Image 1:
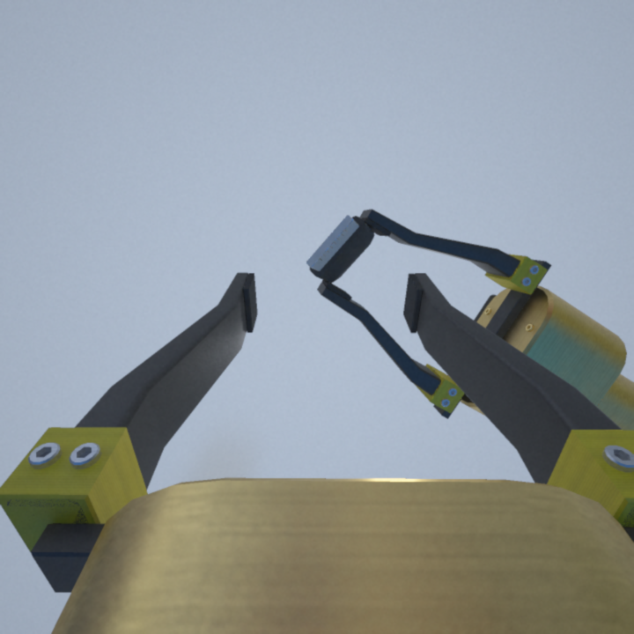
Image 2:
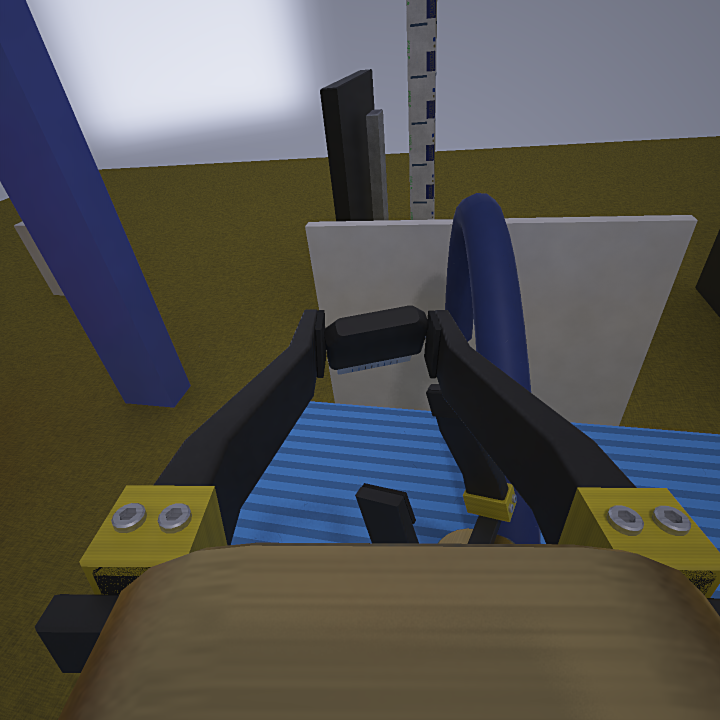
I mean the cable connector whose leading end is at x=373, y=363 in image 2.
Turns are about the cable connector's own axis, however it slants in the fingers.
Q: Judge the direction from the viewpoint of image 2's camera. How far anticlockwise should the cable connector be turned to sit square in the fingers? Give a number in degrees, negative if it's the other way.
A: -12
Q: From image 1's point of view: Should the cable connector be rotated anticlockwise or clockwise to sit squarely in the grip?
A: anticlockwise
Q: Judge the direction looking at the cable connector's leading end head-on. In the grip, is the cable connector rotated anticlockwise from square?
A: no
